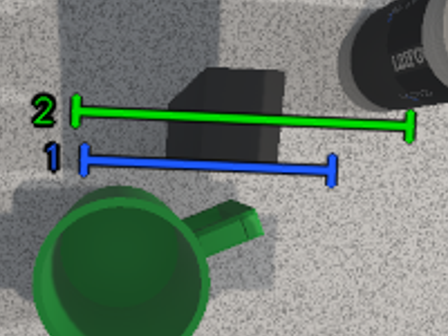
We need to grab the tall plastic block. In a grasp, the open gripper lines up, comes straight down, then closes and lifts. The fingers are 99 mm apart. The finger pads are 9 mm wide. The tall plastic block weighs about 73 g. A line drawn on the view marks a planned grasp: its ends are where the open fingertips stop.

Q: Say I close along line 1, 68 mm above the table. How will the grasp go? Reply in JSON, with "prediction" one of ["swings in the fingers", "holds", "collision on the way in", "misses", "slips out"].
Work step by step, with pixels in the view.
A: Open fingertips: (84, 160) and (331, 170)
Way in: clear.
The fingers overlap it by 41 mm from their tips.
Width at the pads: 24 mm
Once gripped, the pads press on it head-on.
Weight: about 73 g
Center of mass: (209, 128), 14 mm horizontally from the middle of where it's gripped
The pads can hold that.
Answer: {"prediction": "holds"}
